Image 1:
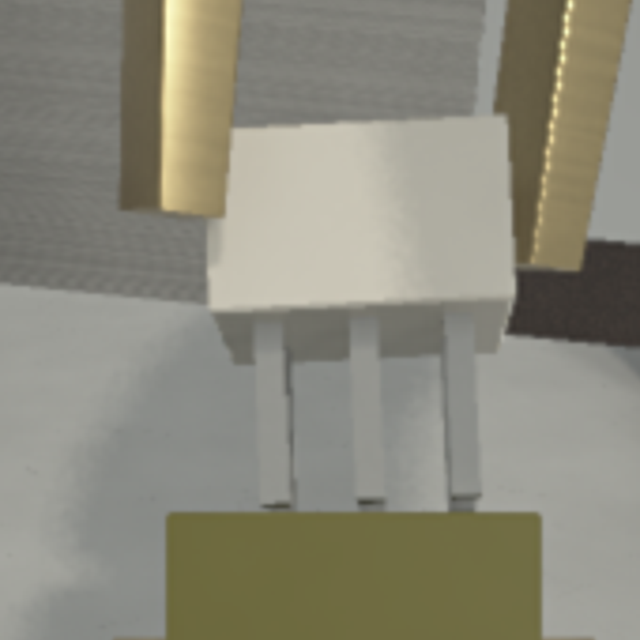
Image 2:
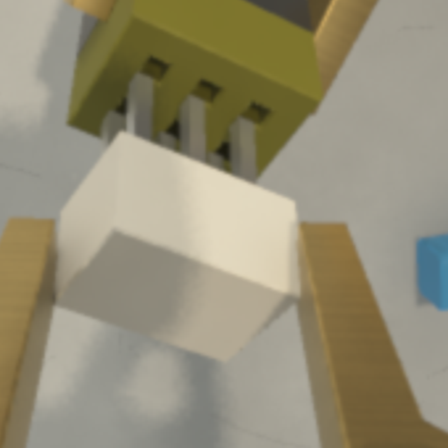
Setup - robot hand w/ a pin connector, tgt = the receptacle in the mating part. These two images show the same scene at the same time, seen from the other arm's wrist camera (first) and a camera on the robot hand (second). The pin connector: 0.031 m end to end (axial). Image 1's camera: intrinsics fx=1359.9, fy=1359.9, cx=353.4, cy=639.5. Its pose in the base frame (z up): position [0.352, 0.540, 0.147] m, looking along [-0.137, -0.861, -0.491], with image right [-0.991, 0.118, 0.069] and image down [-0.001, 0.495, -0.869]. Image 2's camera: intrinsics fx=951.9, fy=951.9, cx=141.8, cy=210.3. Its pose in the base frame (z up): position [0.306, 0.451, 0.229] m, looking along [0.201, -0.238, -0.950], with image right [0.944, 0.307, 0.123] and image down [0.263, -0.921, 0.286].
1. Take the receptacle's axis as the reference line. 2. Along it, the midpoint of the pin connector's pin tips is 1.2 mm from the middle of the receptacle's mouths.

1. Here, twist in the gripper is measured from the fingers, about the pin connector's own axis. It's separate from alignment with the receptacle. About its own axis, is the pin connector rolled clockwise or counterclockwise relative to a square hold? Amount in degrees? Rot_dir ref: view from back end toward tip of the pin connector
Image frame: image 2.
clockwise, 29.5 degrees
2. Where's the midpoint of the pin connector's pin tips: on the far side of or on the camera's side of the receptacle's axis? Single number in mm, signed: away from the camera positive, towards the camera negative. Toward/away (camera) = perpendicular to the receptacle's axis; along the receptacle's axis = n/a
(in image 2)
0.5
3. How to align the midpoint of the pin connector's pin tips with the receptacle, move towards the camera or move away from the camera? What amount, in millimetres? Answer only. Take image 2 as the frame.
towards, 0.5 mm
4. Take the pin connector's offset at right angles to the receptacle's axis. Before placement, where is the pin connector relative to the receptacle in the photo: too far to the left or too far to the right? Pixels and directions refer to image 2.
It's too far to the left.
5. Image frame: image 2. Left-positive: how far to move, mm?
-2.0 mm
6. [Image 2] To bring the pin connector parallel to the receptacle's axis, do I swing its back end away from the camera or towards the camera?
towards
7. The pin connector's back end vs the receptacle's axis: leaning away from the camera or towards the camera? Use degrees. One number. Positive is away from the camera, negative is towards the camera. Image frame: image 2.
4.9
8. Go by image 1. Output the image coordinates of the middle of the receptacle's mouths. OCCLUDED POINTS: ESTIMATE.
[353, 521]
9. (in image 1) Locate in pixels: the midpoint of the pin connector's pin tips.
[371, 508]
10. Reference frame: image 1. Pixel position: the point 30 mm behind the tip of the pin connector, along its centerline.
[357, 172]
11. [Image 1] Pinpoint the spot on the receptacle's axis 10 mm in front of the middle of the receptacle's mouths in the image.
[353, 404]
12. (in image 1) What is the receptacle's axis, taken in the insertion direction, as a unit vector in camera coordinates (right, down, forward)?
[0.00, 1.00, 0.01]
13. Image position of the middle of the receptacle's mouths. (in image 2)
[192, 113]
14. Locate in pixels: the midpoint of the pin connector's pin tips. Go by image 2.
[177, 121]
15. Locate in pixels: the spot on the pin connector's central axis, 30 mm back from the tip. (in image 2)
[175, 296]
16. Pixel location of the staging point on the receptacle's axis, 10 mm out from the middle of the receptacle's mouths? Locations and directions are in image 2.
[192, 160]
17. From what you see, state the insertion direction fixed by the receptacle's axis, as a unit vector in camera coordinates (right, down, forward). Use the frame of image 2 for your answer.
[0.04, -0.70, 0.72]
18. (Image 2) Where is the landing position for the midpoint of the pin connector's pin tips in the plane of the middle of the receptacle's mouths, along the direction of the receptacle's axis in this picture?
[177, 116]
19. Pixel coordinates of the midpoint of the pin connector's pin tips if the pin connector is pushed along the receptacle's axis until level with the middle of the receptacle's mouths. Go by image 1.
[371, 522]
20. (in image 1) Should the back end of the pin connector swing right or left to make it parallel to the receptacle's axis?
right
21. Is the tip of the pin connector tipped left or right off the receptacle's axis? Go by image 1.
right
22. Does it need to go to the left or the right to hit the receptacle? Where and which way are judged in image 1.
left
